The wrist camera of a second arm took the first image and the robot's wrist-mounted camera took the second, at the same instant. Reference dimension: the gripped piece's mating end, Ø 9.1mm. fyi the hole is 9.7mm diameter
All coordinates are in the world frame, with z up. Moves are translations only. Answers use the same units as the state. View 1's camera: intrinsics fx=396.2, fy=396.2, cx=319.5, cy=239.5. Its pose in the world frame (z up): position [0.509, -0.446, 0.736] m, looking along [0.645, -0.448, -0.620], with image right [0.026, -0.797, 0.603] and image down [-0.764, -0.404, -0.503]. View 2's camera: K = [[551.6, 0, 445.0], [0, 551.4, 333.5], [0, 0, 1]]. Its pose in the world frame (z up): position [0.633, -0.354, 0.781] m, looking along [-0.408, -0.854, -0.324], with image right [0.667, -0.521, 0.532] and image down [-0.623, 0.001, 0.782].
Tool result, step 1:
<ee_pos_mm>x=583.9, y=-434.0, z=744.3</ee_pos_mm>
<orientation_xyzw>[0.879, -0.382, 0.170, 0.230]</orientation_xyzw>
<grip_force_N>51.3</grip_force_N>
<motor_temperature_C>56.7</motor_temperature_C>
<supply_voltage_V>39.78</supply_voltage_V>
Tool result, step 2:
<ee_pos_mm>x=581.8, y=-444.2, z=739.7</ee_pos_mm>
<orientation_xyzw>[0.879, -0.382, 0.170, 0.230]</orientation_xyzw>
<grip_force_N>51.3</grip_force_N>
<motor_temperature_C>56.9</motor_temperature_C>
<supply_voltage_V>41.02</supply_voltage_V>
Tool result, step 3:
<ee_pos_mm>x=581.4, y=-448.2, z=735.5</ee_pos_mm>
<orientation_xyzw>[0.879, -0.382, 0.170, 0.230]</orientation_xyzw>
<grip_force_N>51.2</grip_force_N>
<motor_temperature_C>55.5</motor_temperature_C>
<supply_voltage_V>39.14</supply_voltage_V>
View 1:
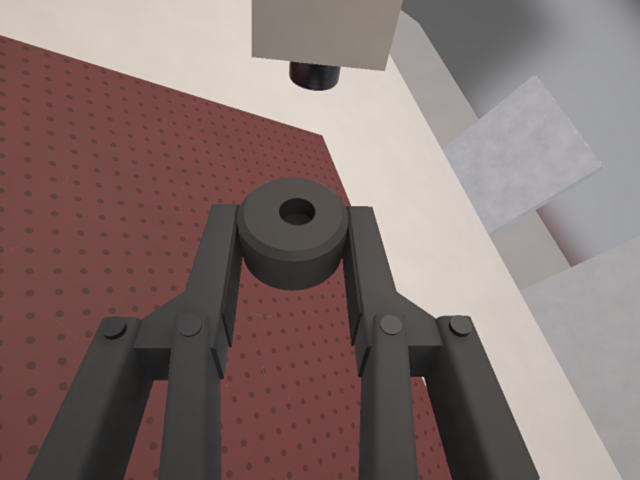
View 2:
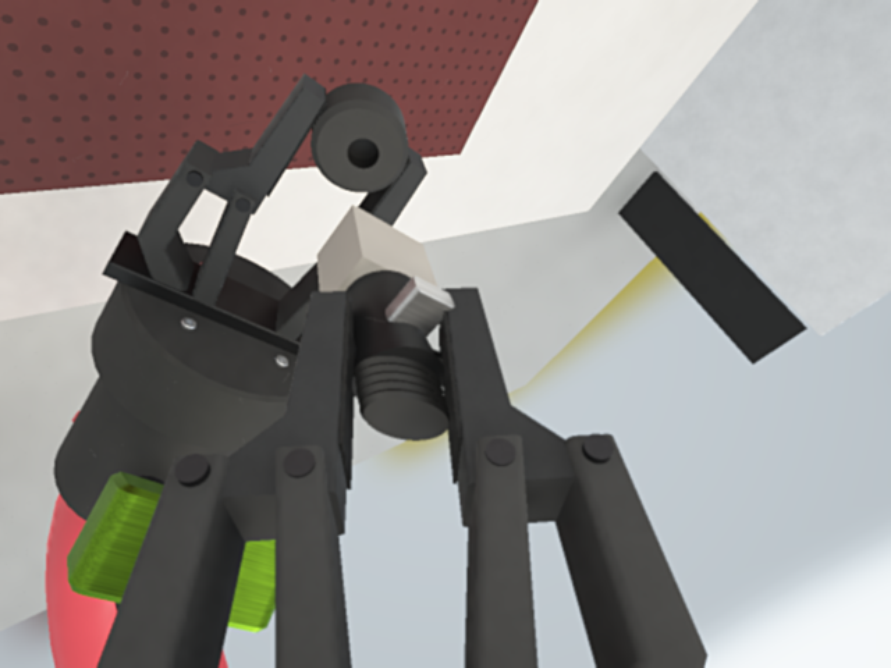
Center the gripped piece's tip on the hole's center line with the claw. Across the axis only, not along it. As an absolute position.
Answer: x=584.2, y=-446.0, z=734.2
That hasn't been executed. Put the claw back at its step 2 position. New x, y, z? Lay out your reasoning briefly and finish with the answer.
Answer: Now at x=581.4, y=-448.2, z=735.5
Move by x=0.4, y=4.0, z=4.2
x: 581.4 + 0.4 = 581.8
y: -448.2 + 4.0 = -444.2
z: 735.5 + 4.2 = 739.7
Answer: x=581.8, y=-444.2, z=739.7
